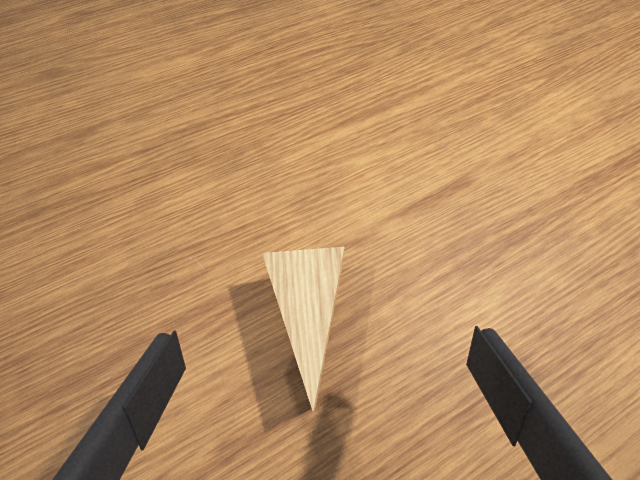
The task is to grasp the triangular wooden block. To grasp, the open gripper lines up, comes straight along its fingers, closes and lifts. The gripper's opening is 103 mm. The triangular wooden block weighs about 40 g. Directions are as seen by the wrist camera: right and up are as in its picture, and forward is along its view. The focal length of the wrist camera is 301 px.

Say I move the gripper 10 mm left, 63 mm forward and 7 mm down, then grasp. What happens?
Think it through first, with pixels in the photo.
Open fingertips: (214, 321) and (396, 318)
Their height above the table: 14 mm
Way in: clear.
The fingers overlap it by 49 mm from their tips.
Width at the pads: 28 mm
Once gripped, the pads press on it about 15° from head-on.
Weight: about 40 g
Center of mass: (308, 305)
The pads can hold that.
Answer: It's held firmly, and lifts cleanly.
